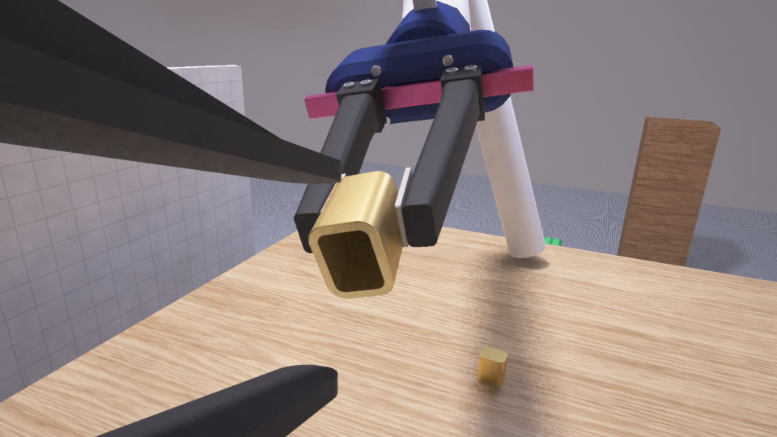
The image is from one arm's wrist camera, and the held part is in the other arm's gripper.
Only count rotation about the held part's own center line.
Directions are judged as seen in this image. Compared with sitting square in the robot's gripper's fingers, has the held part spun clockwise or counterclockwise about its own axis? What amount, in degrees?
5° counterclockwise
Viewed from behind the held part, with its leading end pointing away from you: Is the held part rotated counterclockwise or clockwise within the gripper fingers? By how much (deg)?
5° clockwise
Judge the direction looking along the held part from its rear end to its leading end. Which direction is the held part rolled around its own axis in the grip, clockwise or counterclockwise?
clockwise
